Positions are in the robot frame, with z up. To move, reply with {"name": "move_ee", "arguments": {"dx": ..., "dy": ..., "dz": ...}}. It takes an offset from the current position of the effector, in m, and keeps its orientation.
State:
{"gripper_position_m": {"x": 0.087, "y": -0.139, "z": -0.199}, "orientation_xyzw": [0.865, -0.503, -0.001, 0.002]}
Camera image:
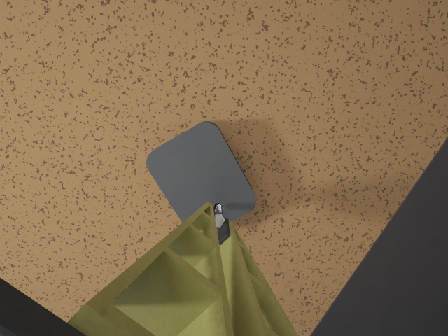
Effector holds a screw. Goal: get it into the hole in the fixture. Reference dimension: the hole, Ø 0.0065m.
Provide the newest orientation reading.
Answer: [0.865, -0.503, -0.001, 0.002]
